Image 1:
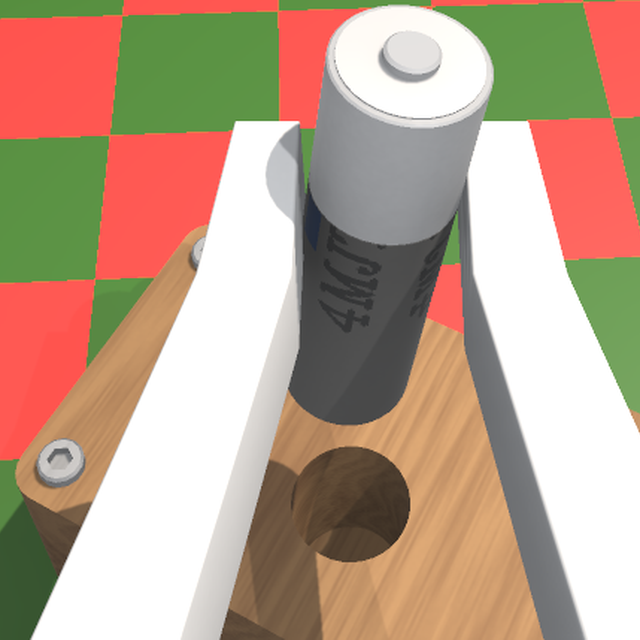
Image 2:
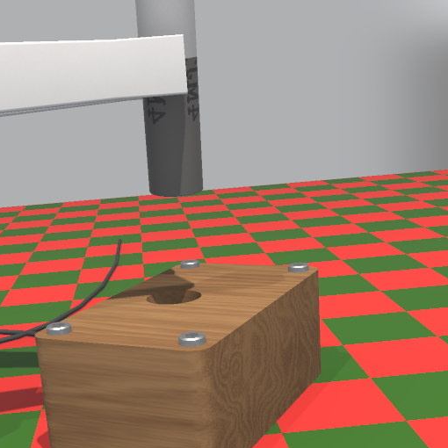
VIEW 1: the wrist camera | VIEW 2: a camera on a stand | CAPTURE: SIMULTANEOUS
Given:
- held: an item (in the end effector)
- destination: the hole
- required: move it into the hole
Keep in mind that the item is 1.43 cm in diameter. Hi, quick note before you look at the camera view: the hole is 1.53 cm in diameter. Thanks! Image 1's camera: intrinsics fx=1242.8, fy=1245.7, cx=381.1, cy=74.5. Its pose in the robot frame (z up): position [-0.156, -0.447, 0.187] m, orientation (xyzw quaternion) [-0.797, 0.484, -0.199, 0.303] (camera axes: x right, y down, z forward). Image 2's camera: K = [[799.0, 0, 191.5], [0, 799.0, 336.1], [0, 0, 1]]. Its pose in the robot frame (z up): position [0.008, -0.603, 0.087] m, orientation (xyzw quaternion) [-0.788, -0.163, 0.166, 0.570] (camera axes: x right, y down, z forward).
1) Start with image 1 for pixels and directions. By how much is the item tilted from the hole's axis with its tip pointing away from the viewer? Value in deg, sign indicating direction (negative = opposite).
-1

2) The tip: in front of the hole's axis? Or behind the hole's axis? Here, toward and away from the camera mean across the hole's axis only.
behind

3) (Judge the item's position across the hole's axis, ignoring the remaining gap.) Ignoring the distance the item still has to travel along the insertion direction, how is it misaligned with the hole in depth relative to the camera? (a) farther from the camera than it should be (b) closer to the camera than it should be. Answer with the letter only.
a

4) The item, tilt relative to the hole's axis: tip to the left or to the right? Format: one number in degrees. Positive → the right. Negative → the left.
-6

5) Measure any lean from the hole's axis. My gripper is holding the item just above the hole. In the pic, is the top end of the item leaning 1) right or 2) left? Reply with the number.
1
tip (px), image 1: [345, 368]
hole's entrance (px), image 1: [350, 502]
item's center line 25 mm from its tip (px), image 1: [373, 237]
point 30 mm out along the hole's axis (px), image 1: [352, 387]
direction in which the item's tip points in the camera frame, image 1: [-0.13, 0.69, 0.72]
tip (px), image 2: [176, 191]
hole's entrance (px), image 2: [173, 297]
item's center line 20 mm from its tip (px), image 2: [171, 113]
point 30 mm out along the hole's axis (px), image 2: [164, 187]
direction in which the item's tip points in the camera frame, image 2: [0.05, 0.92, 0.40]
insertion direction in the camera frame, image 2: [0.08, 0.95, 0.30]
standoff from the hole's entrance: 29 mm
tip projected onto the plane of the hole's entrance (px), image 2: [184, 295]
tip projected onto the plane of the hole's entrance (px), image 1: [344, 479]

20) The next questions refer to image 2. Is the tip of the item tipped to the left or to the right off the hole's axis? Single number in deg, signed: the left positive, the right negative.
1
